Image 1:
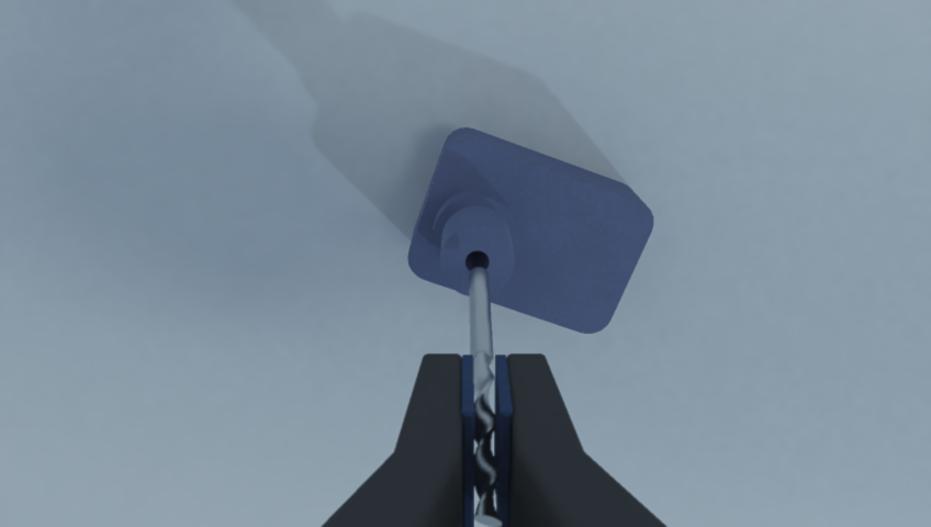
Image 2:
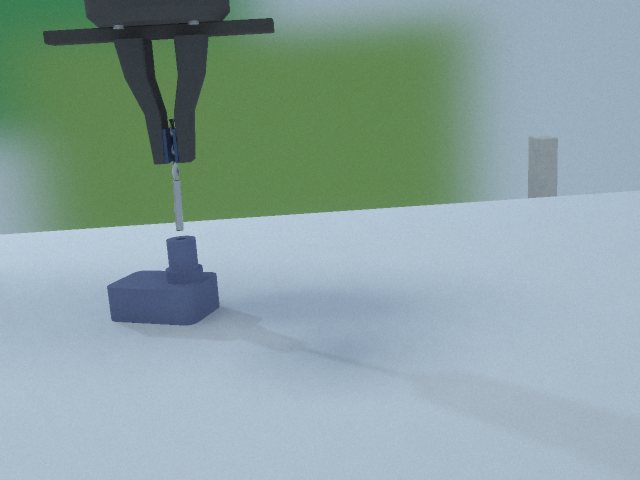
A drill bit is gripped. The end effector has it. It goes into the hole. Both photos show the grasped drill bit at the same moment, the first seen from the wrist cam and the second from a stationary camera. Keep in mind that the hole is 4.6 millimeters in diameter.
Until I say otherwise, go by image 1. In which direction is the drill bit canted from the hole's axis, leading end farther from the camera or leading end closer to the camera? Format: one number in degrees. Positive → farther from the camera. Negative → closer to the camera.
-13
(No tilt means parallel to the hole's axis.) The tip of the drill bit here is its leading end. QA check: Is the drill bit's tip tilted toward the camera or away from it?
The tip is tilted 13° toward the camera.
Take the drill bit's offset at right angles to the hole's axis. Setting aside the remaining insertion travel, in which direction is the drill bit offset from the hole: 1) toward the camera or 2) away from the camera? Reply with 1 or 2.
2
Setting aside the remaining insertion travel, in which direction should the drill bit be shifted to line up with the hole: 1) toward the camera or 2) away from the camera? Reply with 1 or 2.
1
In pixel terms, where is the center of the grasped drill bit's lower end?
(478, 274)
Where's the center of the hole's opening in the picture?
(477, 262)
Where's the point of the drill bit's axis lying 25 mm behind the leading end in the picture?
(482, 361)
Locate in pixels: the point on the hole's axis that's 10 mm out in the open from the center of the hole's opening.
(478, 280)
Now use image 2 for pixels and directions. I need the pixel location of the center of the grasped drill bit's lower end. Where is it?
(179, 230)
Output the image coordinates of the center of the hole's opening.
(180, 238)
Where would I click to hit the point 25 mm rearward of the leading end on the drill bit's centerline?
(176, 180)
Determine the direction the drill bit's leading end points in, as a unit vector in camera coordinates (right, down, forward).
[0.07, 1.00, 0.00]
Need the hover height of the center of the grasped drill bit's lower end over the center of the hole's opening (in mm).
3.8
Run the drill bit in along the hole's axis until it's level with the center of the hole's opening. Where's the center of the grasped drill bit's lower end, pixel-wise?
(180, 238)
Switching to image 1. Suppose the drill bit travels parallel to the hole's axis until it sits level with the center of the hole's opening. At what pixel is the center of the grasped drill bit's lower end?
(478, 267)
